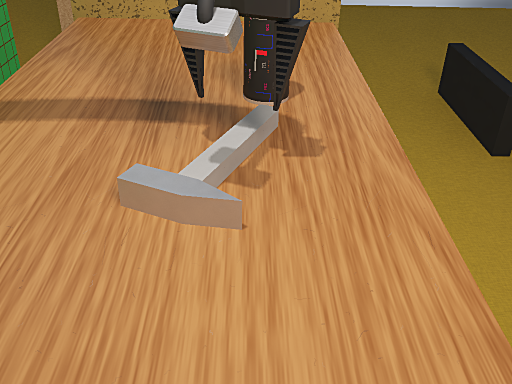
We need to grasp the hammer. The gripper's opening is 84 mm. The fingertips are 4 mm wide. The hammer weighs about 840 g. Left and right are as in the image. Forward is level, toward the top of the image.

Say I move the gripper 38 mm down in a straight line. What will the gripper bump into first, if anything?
Nothing
